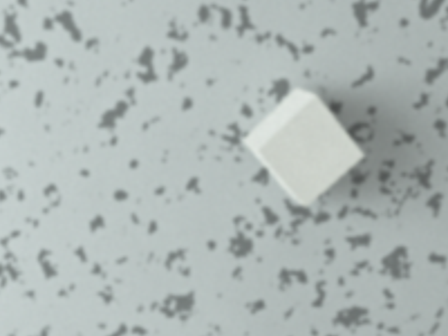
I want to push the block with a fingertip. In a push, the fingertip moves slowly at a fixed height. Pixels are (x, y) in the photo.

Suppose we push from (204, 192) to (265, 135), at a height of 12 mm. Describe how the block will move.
It slides, and turns clockwise by about 40° (seen from above).
